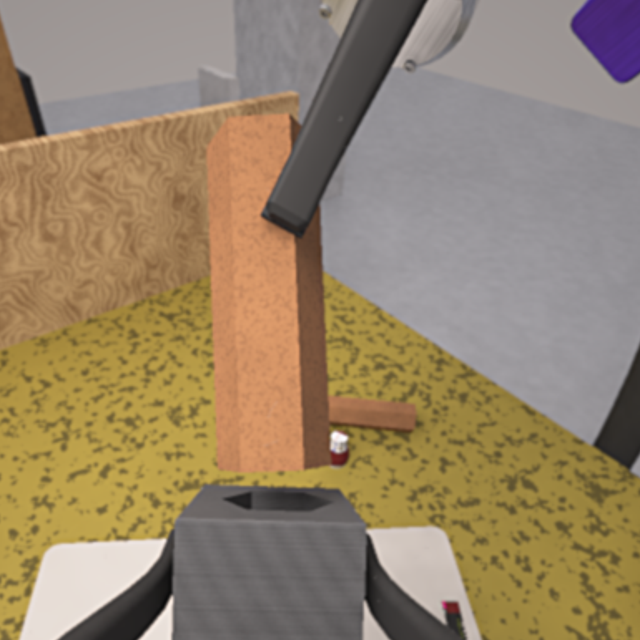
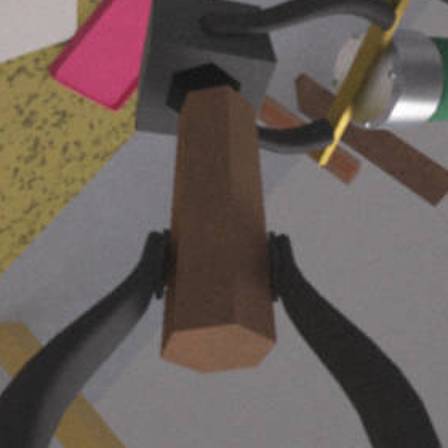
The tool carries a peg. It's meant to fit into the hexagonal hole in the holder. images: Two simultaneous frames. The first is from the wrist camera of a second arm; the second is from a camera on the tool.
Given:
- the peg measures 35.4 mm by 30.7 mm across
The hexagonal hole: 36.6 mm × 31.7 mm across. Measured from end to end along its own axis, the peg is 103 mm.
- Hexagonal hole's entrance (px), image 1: [278, 500]
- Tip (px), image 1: [274, 467]
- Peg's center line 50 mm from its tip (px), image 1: [268, 308]
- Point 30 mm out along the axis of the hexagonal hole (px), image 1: [281, 407]
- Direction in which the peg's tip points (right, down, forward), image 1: [0.04, 1.00, -0.04]
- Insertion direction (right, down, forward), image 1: [-0.03, 1.00, 0.01]
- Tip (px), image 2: [216, 114]
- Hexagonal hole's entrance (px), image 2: [203, 94]
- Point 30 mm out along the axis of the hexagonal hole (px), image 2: [206, 138]
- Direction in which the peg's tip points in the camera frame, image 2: [-0.04, -0.67, 0.74]
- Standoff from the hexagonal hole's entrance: 11.5 mm
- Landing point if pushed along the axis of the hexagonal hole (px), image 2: [214, 99]
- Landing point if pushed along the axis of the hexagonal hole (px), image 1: [273, 503]
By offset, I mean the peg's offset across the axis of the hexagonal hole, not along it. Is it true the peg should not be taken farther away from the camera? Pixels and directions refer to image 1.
No
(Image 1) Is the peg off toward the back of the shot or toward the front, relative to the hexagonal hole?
Toward the front
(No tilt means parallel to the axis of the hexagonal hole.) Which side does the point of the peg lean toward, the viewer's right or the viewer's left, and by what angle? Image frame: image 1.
The viewer's right, 4°
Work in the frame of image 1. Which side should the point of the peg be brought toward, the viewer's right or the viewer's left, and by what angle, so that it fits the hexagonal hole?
The viewer's left, 4°
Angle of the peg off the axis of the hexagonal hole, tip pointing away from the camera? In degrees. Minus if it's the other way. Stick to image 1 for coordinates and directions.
-3
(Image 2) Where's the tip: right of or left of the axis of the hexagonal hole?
Right
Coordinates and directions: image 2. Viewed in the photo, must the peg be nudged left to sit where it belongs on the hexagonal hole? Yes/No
Yes
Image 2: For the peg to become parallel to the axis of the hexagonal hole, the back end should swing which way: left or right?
Right
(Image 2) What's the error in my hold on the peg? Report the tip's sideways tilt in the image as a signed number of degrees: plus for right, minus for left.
4°
